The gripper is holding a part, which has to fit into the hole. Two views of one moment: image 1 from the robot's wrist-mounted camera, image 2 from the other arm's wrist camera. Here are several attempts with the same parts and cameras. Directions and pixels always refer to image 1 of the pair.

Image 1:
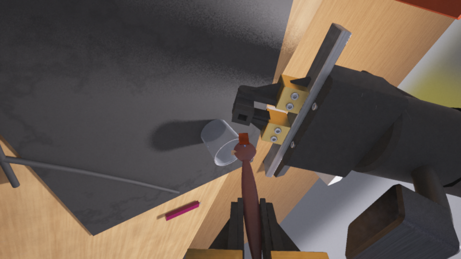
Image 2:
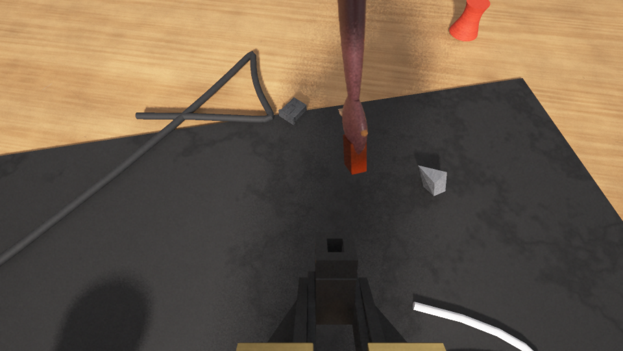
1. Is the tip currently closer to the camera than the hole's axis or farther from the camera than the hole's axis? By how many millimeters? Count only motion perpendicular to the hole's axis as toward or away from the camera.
3.9 mm closer
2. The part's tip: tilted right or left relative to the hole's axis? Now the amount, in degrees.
7° left
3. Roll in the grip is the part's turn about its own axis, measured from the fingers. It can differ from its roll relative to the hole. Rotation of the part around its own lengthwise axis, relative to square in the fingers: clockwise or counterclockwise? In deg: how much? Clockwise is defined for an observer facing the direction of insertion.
0°
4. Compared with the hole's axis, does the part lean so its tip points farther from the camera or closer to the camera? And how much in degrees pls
7° closer

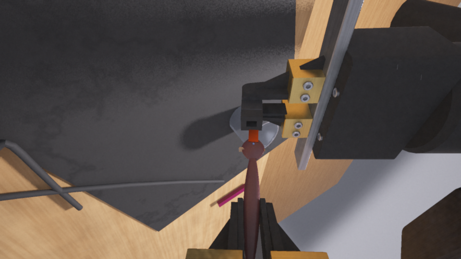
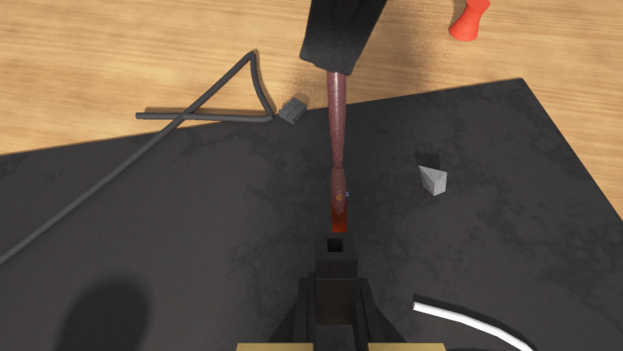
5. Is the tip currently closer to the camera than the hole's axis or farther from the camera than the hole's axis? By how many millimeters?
0.6 mm closer
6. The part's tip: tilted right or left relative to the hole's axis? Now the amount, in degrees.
1° right
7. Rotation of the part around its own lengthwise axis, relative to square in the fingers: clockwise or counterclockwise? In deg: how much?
0°
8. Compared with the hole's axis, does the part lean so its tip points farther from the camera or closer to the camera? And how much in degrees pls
3° closer

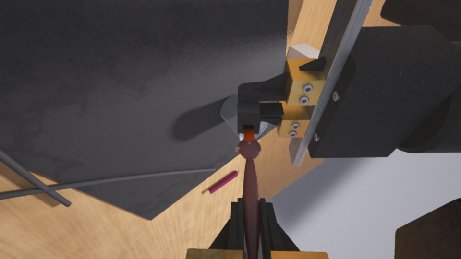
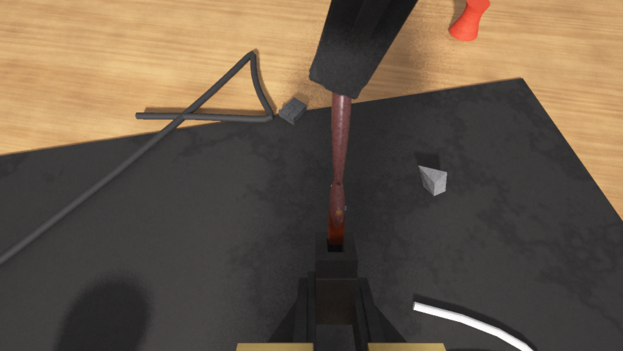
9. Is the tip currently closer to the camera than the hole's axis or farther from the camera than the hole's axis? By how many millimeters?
0.0 mm
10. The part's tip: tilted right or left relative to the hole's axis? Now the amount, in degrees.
0°
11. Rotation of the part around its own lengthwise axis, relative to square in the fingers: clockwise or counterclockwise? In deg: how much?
0°
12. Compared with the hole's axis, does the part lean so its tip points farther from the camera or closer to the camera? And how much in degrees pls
0°

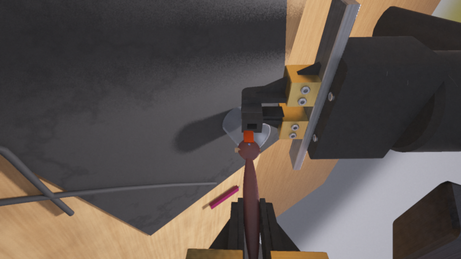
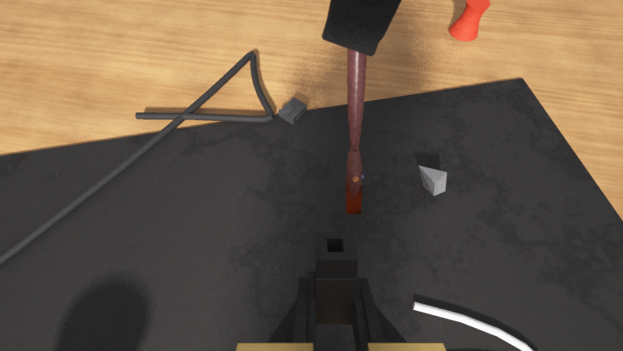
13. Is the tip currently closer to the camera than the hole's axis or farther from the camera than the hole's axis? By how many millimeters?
4.9 mm closer
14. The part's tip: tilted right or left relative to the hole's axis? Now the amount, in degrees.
0°
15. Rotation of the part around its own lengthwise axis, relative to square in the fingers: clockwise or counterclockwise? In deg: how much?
4° clockwise
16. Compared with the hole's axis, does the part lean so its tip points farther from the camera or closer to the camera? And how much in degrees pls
2° closer
